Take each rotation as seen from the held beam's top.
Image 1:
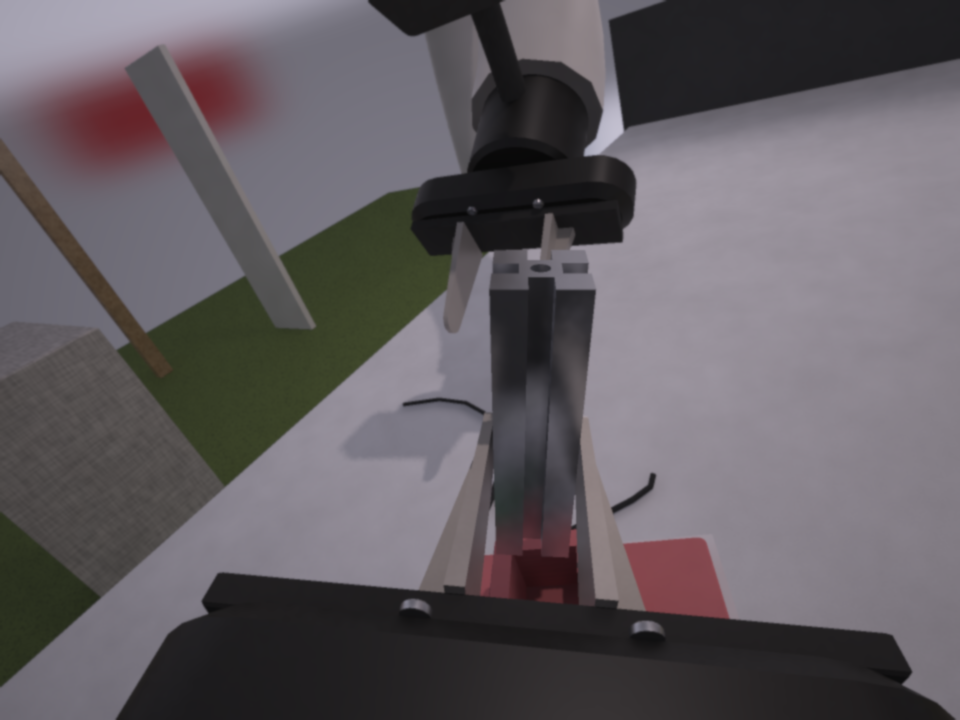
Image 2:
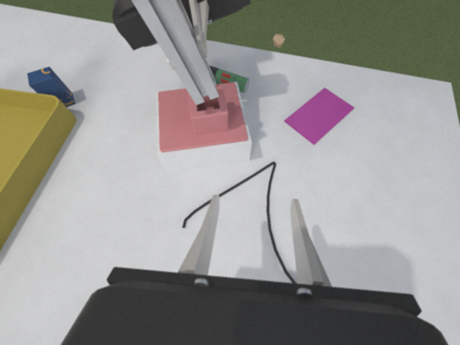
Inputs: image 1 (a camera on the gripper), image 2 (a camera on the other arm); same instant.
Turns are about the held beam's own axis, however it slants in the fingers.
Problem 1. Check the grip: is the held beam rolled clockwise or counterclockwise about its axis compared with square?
Counterclockwise
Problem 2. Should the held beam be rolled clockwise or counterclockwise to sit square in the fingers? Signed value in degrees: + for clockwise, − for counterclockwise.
3
